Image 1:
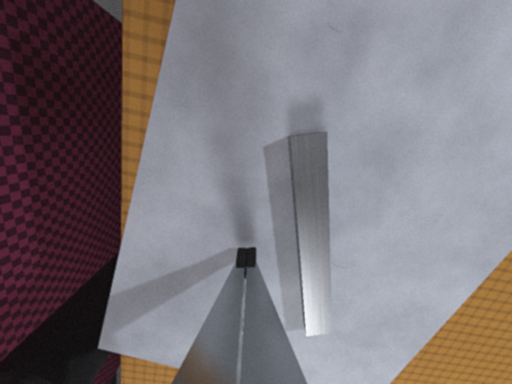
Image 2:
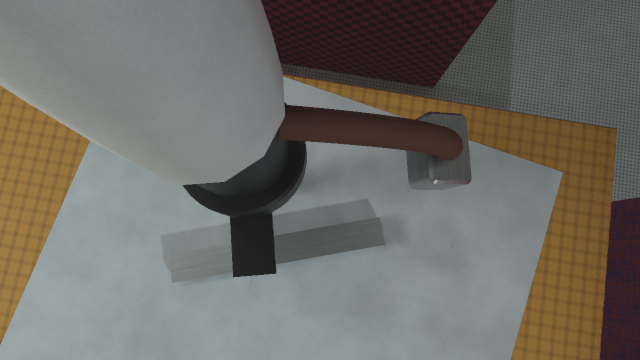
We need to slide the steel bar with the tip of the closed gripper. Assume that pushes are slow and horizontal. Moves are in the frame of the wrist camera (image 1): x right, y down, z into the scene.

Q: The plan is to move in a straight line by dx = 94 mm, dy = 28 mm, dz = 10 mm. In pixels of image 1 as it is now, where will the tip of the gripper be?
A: [357, 281]

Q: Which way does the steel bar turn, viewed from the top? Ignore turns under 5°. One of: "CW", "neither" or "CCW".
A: CCW

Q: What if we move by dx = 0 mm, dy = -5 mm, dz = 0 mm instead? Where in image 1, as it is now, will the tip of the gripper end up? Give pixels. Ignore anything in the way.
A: [247, 245]
